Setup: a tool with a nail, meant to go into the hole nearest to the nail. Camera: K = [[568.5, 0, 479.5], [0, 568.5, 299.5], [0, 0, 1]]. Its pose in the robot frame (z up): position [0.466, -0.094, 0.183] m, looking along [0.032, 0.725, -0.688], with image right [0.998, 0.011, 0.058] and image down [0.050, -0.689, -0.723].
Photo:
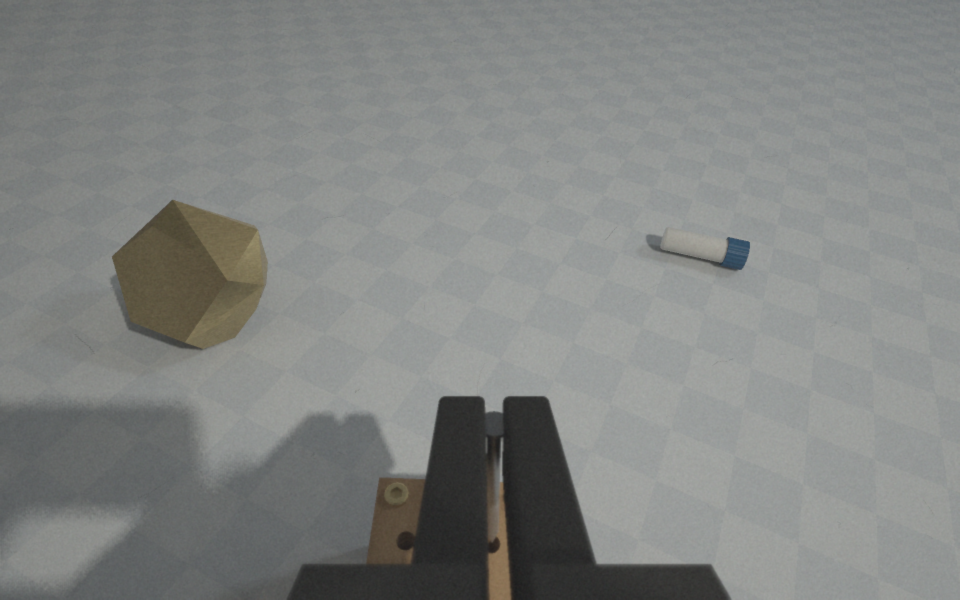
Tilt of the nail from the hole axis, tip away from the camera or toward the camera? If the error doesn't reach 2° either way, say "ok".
toward

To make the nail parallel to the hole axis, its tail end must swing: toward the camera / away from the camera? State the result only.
toward

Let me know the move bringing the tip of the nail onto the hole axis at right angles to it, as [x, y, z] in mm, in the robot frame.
[0.0, 1.0, 0.0]

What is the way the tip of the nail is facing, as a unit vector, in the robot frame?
[0.06, -0.16, -0.98]

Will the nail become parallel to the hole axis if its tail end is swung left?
no

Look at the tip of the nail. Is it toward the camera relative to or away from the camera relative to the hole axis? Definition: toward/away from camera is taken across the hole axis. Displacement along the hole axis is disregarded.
toward

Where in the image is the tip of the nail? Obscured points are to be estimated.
(491, 541)

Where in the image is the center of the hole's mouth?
(490, 543)

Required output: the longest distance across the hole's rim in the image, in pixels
19

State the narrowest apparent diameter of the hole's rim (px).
19

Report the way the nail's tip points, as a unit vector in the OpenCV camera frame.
[0.00, 0.83, 0.56]

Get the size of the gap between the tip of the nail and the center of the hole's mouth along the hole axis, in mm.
4

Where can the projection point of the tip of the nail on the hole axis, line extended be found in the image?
(491, 537)

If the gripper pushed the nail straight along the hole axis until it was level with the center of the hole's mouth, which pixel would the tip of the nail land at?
(490, 547)
